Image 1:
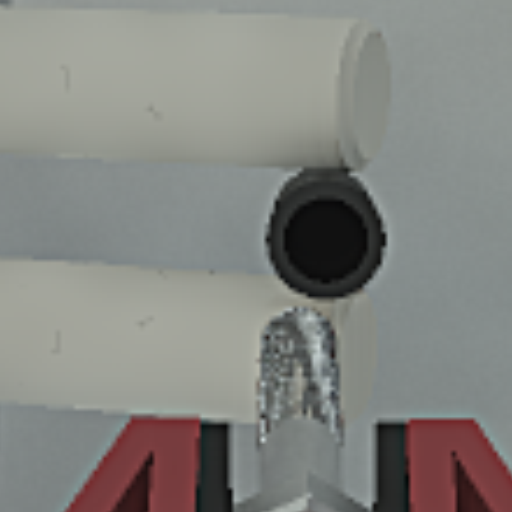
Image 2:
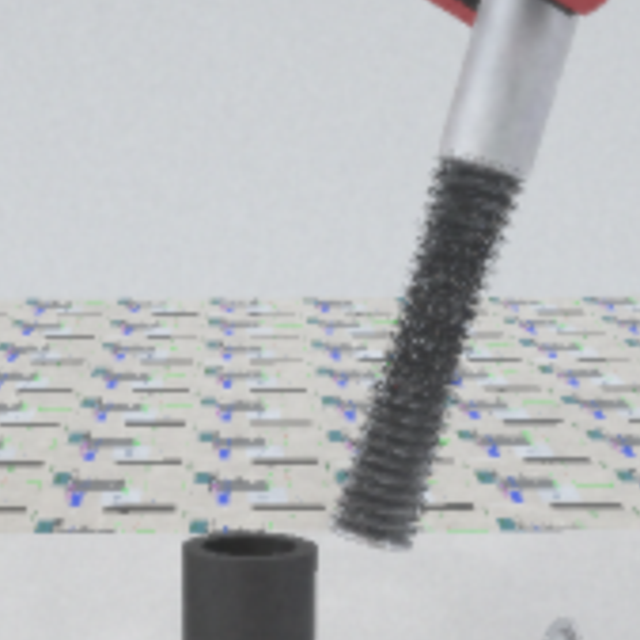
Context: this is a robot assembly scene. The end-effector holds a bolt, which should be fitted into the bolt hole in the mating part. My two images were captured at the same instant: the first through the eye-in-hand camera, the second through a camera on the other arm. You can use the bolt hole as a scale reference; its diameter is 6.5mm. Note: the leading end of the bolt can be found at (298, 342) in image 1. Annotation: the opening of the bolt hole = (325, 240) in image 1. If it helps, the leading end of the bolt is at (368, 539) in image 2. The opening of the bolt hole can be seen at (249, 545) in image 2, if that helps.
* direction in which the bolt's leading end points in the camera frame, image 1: [0.01, -0.42, 0.91]

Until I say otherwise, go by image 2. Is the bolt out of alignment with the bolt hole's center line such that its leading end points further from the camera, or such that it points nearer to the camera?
nearer

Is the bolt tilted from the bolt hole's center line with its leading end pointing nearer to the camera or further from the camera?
nearer

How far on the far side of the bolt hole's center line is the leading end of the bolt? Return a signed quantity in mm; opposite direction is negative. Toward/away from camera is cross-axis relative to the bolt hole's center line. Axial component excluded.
-1

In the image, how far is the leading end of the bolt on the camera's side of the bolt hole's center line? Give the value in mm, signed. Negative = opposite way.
1

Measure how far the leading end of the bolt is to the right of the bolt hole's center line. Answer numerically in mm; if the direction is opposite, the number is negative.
8

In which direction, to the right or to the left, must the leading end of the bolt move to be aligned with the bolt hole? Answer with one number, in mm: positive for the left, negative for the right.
8
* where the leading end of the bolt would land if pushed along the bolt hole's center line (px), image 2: (368, 552)
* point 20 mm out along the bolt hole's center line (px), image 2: (252, 224)
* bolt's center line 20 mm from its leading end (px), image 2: (465, 223)
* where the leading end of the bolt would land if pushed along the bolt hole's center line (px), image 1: (298, 341)

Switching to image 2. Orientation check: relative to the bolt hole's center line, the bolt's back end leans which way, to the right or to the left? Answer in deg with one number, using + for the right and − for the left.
15

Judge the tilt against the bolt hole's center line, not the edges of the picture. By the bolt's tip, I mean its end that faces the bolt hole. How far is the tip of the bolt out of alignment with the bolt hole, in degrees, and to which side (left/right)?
15 degrees, left
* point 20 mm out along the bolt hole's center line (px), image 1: (327, 254)
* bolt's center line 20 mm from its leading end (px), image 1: (300, 438)

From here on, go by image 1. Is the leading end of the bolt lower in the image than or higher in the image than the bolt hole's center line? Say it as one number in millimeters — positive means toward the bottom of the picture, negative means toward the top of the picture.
8

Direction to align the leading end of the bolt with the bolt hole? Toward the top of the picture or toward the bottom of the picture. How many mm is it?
up, 8 mm
